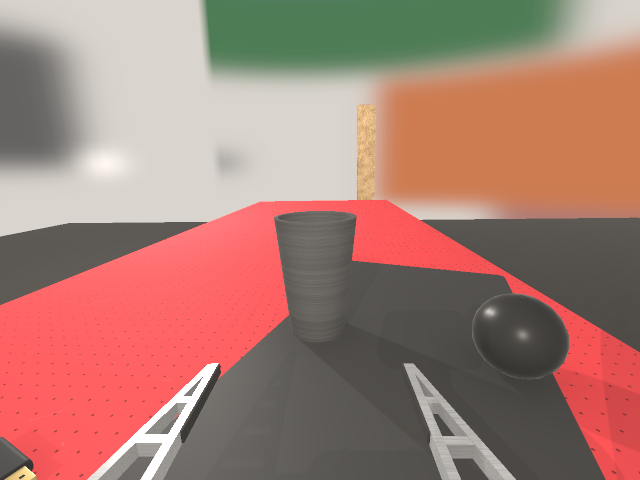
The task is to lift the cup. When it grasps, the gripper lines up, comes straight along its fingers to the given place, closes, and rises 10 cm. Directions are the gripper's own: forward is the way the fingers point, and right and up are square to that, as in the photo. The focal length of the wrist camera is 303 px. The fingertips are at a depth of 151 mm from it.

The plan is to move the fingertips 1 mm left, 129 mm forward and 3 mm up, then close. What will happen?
It's held firmly, and lifts cleanly.

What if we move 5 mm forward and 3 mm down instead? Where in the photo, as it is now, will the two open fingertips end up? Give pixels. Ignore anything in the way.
(224, 367) and (398, 366)

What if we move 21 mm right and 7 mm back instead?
(259, 378) and (450, 378)

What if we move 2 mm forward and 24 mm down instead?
(226, 405) and (398, 406)

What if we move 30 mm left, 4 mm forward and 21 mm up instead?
(159, 327) and (339, 326)

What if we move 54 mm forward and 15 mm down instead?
(249, 337) and (381, 336)

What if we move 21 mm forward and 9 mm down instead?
(234, 357) and (391, 357)

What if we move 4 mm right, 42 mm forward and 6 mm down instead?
(249, 334) and (390, 334)
